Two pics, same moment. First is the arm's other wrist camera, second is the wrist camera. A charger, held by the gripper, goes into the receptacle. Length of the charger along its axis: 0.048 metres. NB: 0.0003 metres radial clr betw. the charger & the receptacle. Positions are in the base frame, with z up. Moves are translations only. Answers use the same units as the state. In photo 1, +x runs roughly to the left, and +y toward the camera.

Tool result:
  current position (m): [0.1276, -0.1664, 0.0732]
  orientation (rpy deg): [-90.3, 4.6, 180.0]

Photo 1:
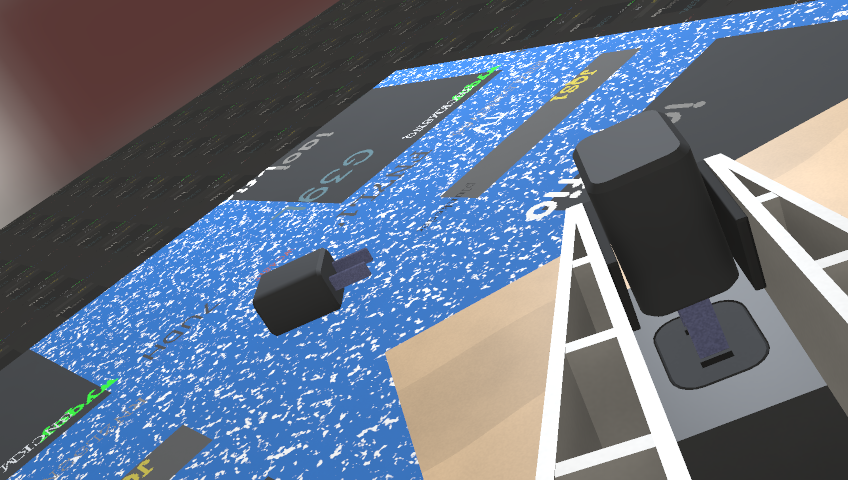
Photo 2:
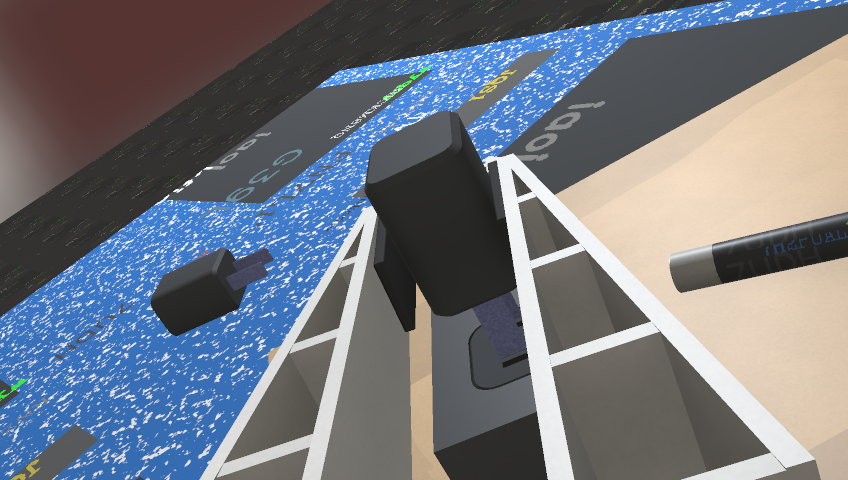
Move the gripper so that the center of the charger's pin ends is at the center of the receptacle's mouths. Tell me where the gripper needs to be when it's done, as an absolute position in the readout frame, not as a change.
[0.1276, -0.1662, 0.0716]
